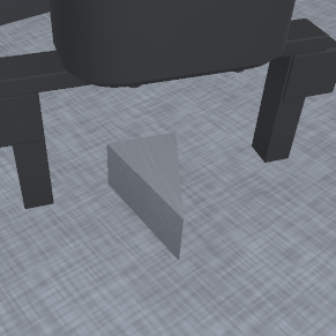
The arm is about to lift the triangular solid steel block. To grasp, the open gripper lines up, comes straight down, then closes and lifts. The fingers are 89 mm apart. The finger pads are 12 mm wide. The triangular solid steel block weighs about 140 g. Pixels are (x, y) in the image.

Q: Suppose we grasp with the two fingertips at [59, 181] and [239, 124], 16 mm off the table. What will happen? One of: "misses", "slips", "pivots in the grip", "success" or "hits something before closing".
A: success
